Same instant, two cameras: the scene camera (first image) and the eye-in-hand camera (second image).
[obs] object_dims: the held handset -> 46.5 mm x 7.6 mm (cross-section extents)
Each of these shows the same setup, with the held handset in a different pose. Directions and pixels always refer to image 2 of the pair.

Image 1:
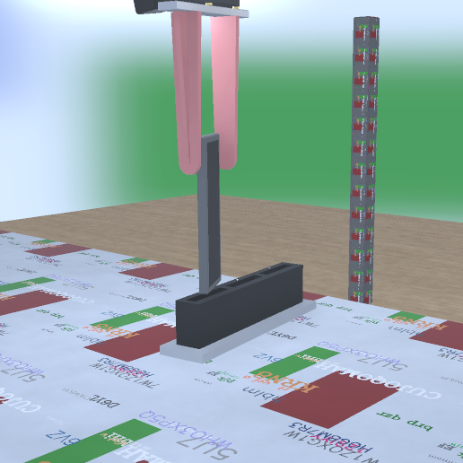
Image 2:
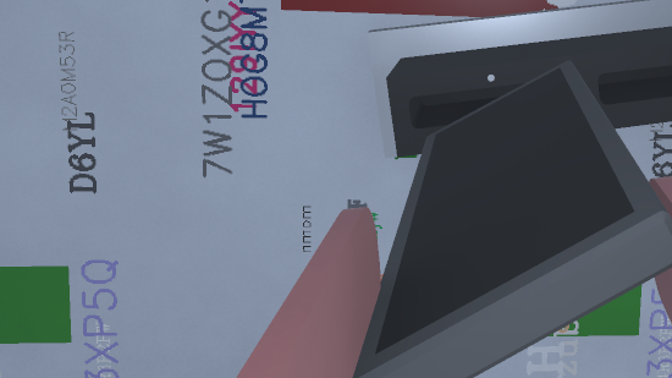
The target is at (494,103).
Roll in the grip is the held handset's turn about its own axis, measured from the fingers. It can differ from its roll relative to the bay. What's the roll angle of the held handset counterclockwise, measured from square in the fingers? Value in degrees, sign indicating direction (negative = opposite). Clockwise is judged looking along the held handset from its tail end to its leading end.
+24
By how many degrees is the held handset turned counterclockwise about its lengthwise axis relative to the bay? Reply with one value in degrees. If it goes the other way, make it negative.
+22

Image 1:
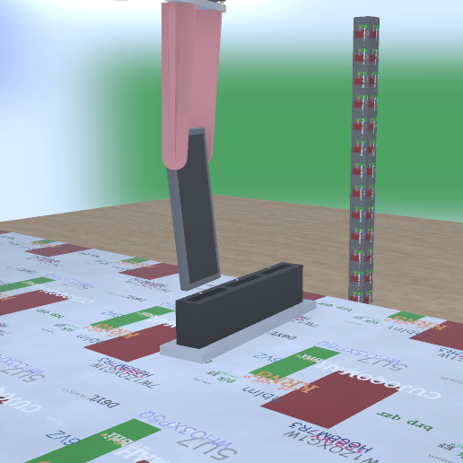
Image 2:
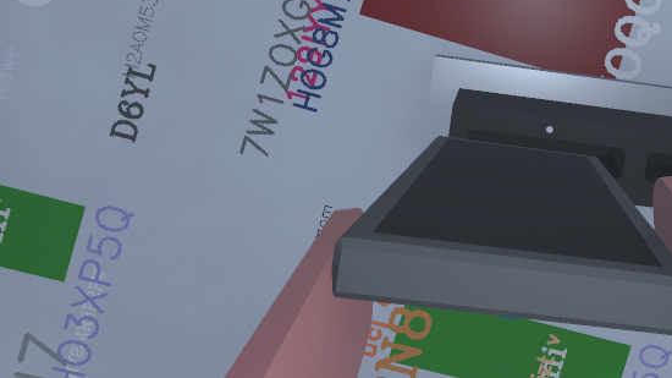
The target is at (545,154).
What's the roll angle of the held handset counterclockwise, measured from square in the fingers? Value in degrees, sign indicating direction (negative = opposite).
-13
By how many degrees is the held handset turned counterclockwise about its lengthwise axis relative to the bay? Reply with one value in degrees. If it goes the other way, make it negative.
0

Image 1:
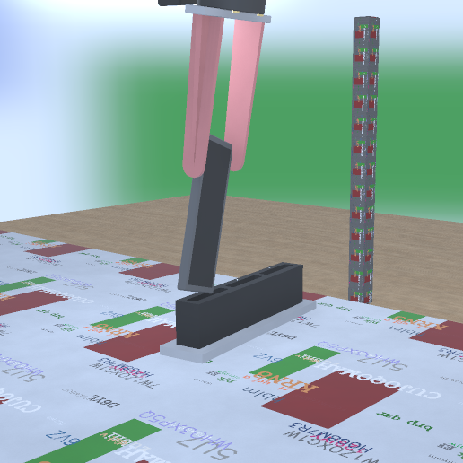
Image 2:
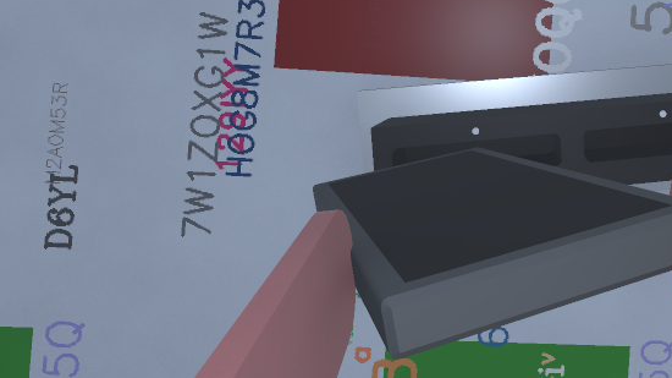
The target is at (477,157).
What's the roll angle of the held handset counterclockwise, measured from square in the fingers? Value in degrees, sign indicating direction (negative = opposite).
+6
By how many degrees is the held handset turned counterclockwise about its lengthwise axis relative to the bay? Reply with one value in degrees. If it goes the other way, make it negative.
+6

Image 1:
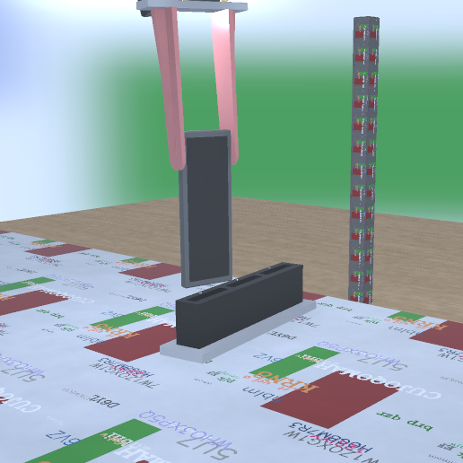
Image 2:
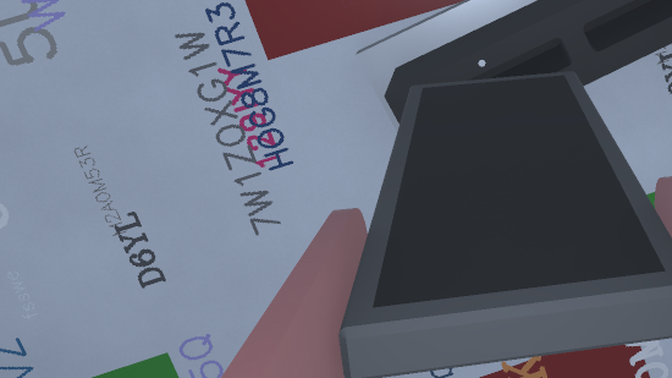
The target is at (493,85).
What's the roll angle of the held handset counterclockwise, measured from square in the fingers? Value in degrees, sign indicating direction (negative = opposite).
0
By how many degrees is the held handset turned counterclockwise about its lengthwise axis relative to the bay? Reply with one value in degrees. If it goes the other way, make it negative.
-21

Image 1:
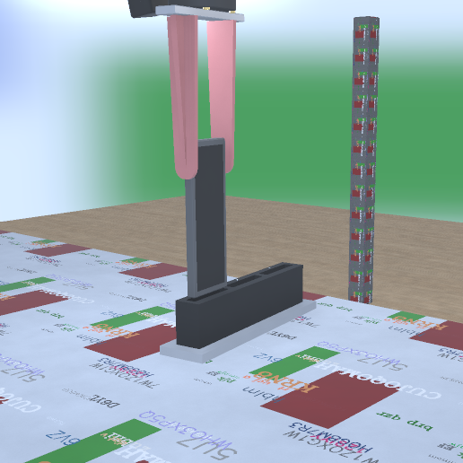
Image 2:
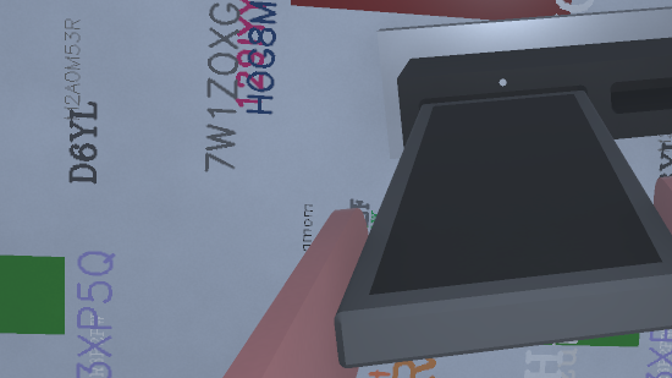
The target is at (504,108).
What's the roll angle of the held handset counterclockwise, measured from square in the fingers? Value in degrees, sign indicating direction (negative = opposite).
0
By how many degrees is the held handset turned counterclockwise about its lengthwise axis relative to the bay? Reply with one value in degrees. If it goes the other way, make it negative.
0
